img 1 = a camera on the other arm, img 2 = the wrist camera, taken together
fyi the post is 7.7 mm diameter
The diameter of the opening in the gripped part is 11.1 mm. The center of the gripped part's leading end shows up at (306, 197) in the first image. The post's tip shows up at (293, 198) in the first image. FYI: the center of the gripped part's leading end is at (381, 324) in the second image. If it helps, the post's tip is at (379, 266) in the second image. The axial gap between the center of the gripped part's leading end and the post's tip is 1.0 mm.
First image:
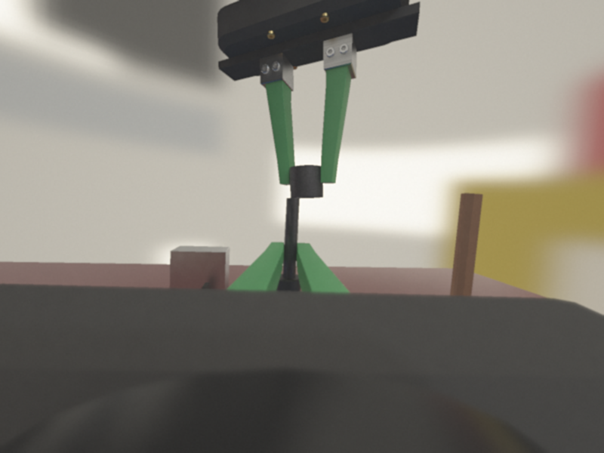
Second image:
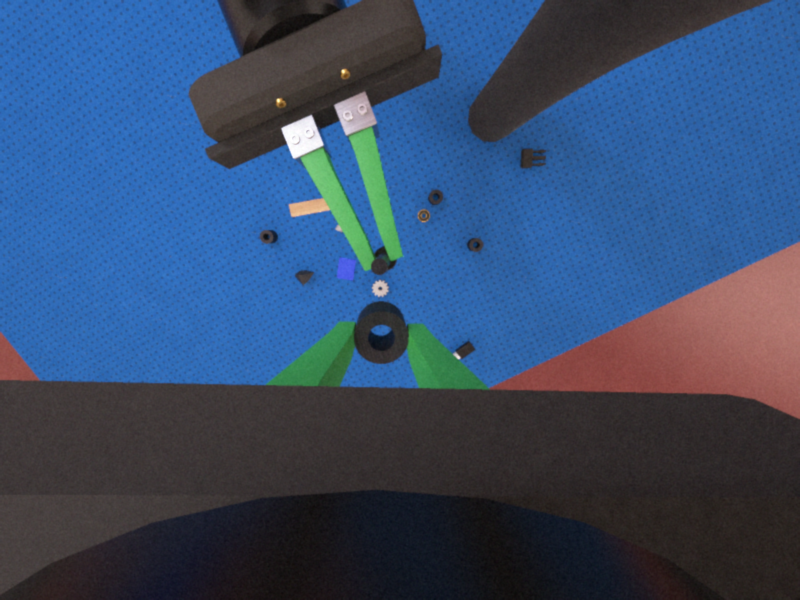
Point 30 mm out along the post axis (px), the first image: (296, 143)
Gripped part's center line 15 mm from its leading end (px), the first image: (306, 175)
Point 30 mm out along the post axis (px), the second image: (372, 275)
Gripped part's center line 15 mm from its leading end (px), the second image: (381, 334)
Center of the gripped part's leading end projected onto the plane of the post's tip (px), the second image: (381, 323)
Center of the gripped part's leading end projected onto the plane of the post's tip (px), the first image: (306, 199)
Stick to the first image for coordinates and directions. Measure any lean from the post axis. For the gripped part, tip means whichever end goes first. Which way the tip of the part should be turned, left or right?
It should be turned to the left.
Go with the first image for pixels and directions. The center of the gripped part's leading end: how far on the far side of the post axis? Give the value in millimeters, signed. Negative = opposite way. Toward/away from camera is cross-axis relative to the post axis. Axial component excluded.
25.7
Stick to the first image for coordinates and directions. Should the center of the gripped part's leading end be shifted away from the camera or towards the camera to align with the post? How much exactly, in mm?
25.7 mm towards
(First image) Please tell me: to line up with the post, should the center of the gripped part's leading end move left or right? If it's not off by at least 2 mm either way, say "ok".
Left
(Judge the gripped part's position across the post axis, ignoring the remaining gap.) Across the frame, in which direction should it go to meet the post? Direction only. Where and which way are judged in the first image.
left
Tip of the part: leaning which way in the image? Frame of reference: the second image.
Left
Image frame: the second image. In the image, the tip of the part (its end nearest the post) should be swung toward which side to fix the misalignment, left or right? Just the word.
right
